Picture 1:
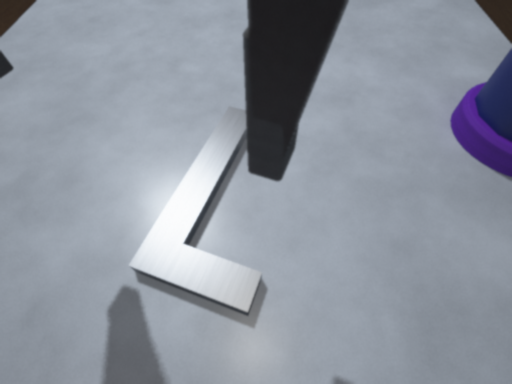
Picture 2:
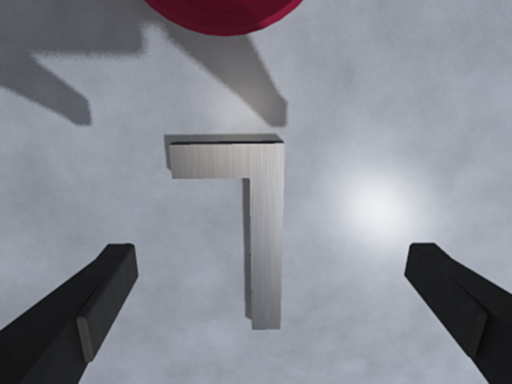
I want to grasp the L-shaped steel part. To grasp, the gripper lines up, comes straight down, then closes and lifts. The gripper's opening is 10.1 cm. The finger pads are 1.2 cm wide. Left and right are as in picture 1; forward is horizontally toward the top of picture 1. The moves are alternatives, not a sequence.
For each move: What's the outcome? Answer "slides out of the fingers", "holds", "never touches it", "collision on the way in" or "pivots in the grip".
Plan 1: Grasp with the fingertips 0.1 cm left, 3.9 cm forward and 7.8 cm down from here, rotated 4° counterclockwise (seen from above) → never touches it
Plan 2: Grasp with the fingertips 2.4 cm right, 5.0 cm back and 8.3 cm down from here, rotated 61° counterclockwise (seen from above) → collision on the way in
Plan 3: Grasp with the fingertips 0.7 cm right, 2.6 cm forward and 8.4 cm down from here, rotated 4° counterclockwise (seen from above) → never touches it
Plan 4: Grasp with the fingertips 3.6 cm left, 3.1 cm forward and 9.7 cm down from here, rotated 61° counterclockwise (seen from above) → collision on the way in
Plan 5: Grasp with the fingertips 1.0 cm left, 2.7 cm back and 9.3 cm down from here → collision on the way in
